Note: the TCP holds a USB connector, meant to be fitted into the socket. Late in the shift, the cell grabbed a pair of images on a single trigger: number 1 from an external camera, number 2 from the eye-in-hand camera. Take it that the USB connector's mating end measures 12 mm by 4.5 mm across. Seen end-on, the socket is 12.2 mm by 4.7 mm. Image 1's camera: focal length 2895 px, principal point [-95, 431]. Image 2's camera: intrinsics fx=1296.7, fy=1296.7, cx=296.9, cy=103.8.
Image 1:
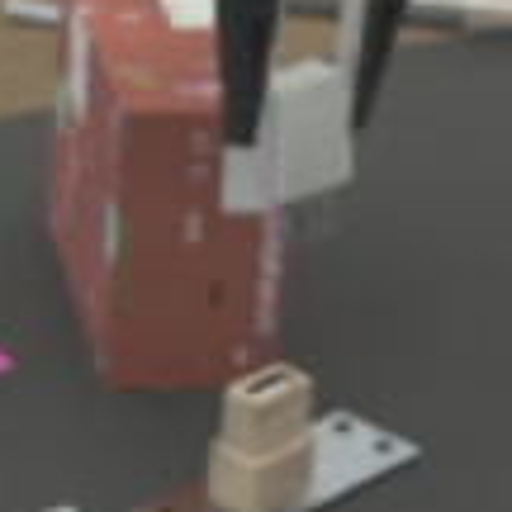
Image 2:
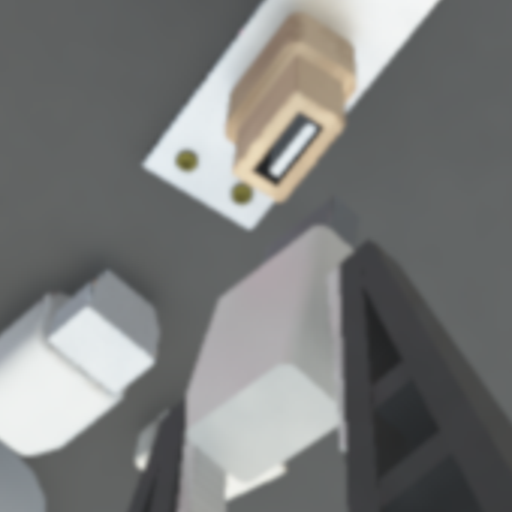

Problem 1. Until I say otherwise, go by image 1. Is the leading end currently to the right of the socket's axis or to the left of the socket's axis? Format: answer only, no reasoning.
right
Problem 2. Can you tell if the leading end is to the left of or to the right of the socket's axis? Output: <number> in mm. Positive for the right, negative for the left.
4.2
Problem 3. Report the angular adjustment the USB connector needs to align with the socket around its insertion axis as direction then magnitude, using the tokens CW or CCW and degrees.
CCW 10
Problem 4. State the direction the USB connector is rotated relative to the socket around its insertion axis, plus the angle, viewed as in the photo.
clockwise, 10°
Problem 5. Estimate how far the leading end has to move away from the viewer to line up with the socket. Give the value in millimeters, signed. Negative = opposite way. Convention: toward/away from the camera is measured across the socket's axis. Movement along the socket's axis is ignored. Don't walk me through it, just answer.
-4.7
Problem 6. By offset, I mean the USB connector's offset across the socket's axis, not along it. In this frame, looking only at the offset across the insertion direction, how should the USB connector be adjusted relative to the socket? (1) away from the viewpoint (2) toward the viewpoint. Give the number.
2
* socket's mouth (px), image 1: [269, 383]
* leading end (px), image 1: [304, 240]
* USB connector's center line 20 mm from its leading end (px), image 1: [299, 146]
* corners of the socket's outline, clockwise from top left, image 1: [240, 388], [280, 369], [298, 378], [257, 397]
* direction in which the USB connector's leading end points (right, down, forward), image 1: [0.11, 0.87, 0.48]
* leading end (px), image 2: [313, 232]
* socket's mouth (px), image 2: [287, 149]
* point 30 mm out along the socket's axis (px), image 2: [281, 266]
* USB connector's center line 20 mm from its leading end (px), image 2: [287, 333]
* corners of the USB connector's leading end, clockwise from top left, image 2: [266, 247], [335, 193], [361, 218], [291, 270]
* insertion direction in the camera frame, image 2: [0.02, -0.45, 0.89]
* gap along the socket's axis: 30.0 mm
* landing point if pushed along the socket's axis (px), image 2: [315, 119]
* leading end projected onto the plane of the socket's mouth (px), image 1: [291, 374]
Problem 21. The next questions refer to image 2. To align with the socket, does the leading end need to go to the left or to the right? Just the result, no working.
left
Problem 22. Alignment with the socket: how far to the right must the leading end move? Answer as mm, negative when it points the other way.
-3.8
